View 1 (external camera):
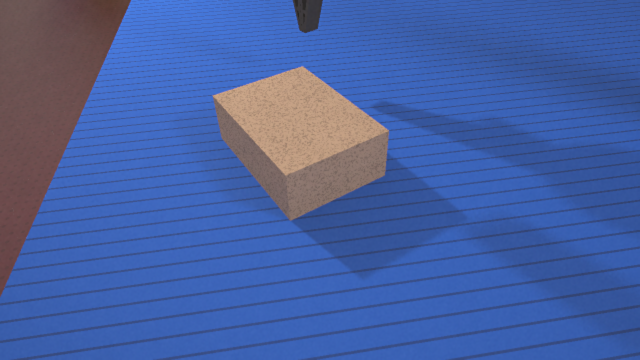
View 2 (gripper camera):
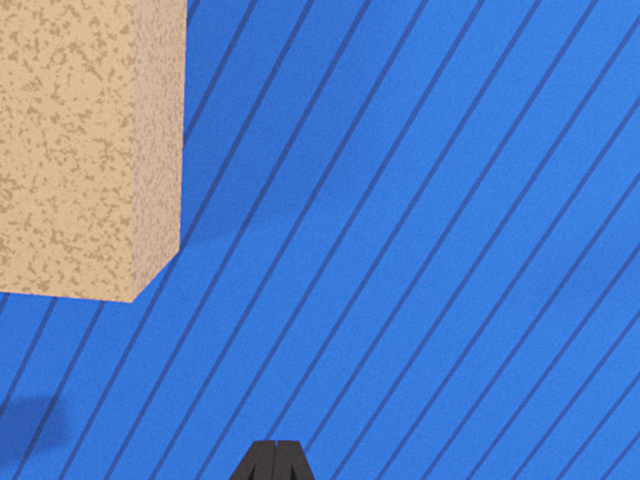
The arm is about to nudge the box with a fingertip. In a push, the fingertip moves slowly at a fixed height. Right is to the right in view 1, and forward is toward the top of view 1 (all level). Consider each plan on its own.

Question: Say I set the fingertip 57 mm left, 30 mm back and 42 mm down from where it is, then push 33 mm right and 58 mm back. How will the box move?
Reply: It slides along with almost no turn.

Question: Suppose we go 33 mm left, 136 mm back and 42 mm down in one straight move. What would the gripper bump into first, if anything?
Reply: The box

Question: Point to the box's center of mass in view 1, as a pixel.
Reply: (297, 134)

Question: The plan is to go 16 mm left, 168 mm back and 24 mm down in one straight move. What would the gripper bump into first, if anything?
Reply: The box
